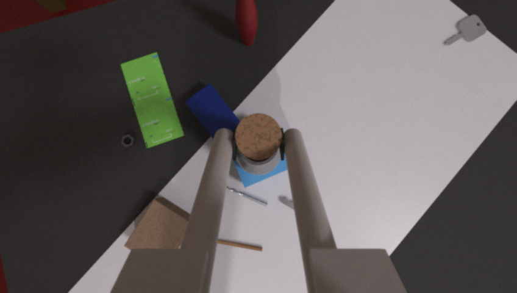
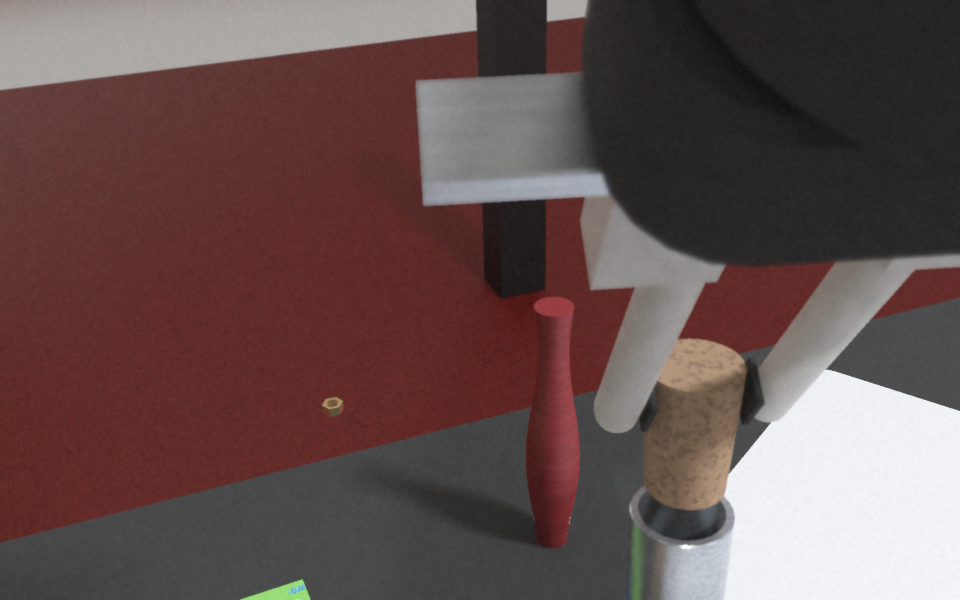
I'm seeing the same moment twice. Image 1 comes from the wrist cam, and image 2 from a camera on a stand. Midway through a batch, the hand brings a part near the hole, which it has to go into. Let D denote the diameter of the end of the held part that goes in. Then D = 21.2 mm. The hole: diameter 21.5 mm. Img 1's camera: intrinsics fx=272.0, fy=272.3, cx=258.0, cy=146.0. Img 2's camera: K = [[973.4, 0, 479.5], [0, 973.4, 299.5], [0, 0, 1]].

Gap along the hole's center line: 9 mm
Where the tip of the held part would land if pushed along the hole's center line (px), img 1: [258, 145]
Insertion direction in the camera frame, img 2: [0.03, 0.87, 0.49]
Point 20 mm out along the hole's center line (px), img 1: [258, 141]
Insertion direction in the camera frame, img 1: [0.00, 0.09, 1.00]
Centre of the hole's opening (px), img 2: [681, 510]
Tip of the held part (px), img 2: [684, 482]
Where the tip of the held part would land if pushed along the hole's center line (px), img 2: [682, 509]
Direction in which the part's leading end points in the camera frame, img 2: [0.03, 0.87, 0.49]
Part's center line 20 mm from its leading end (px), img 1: [258, 139]
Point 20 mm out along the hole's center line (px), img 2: [687, 445]
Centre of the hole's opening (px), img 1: [258, 145]
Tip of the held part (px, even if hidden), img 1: [258, 143]

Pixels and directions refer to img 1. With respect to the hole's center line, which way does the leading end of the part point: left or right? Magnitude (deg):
0.0°
